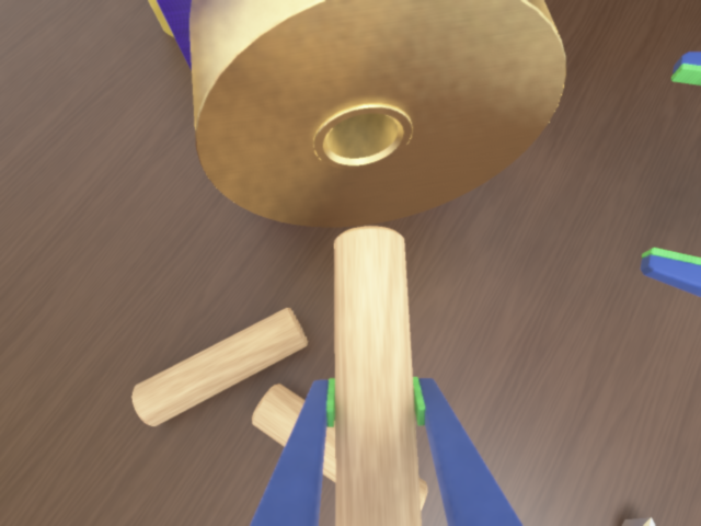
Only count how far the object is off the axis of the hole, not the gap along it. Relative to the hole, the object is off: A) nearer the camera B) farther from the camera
B
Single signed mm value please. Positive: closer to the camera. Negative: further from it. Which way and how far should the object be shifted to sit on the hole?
5
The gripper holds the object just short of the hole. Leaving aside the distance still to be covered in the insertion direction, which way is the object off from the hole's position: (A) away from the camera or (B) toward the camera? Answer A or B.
A
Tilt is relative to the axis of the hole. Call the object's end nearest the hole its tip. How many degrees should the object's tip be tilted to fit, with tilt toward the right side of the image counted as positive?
-9°
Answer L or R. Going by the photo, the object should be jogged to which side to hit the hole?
R
